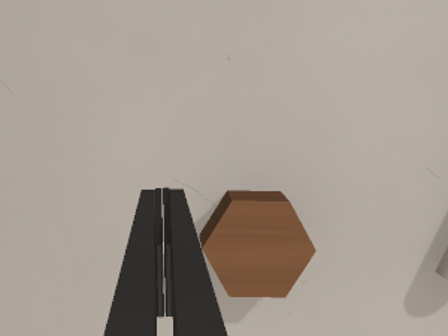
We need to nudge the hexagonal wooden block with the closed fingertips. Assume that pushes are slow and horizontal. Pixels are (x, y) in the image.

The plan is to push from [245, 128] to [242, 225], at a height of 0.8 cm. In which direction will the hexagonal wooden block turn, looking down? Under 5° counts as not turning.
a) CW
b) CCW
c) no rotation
b
